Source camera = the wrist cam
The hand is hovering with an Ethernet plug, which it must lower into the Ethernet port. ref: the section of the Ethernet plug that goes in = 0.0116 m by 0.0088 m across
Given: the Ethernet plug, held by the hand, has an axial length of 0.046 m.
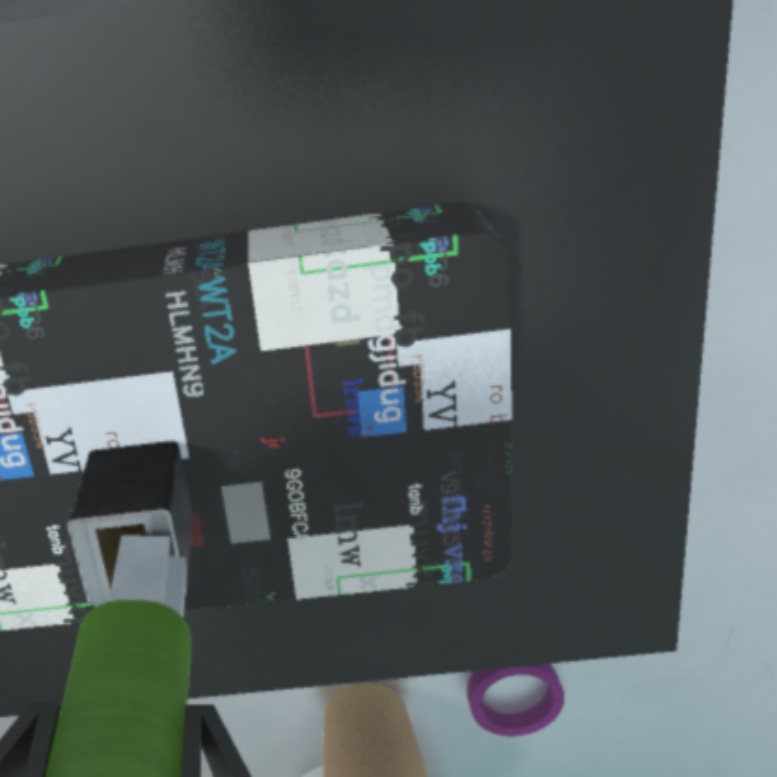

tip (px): (146, 569)
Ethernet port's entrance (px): (127, 560)
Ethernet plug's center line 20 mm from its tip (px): (131, 668)
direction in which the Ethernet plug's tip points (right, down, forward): [0.02, -0.47, 0.88]
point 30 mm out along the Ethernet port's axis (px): (99, 717)
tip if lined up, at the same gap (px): (126, 567)
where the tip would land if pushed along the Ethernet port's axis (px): (147, 563)

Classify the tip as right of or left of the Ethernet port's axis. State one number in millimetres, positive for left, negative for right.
-2.9

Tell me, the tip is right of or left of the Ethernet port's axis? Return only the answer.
right

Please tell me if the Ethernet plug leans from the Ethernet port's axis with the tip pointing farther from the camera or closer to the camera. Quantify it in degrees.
0°

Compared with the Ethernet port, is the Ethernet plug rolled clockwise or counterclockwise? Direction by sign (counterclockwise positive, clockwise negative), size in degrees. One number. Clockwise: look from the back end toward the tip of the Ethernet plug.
-9

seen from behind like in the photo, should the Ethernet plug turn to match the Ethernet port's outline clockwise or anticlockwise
anticlockwise
